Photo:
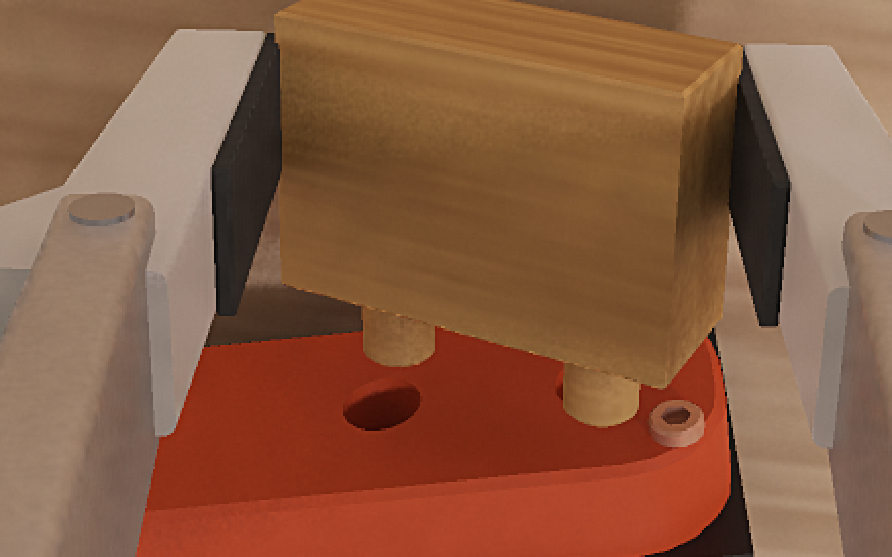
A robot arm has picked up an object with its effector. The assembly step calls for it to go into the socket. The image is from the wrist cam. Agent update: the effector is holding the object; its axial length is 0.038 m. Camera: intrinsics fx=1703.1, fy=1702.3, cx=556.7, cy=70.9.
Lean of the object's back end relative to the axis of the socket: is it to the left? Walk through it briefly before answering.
Leading end at (497, 380)
30 mm back along its center line: (504, 105)
If it were straight, that would be at (457, 125)
The difference has a component of 49.6 px to the right
At about 10.66 px/mm, that's 49.6 / 10.66 = 4.7 mm
Its back end leans asin(4.7 / 30) = 9° that way, so its leading end points to the left
So: no
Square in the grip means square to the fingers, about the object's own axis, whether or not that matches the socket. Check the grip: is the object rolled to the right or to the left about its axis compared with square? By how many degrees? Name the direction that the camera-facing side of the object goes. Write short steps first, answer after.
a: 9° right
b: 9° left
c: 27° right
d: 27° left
Across its leading end, its midline runs from (369, 343) to (633, 419)
Square in the fingers, that would run from (348, 377) to (645, 383)
So it's rolled about 27° to the left
So: d
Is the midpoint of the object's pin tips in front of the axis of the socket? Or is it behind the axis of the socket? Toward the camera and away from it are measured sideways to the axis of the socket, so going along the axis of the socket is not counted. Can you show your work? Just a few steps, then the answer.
Leading end at (497, 380), socket at (488, 393)
Gap along the axis ≈ 7.3 mm
Pushed straight in, it lands at (505, 436)
Its miss has a component of 45.2 px toward the viewer
Scale that way ≈ 6.12 px/mm
Offset = 45.2 / 6.12 = 7.4 mm
So: in front
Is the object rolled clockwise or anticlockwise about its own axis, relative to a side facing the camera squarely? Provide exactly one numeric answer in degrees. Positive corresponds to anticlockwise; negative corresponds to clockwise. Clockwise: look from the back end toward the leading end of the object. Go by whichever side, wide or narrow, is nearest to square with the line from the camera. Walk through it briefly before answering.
Across its leading end, its midline runs from (369, 343) to (633, 419)
Square to the camera, that would run from (348, 377) to (645, 383)
So it's rolled about 27° clockwise
So: -27
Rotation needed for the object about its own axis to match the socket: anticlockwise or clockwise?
anticlockwise
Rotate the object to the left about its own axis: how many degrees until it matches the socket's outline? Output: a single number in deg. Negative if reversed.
-27
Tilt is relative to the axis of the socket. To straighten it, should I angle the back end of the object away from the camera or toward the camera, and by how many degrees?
Toward the camera, 6 degrees
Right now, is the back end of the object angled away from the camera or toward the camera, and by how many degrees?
Away from the camera, 6 degrees
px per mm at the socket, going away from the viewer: 5.9
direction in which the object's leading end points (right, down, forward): [-0.03, 0.93, 0.36]
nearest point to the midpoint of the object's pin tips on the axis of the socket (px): (479, 338)
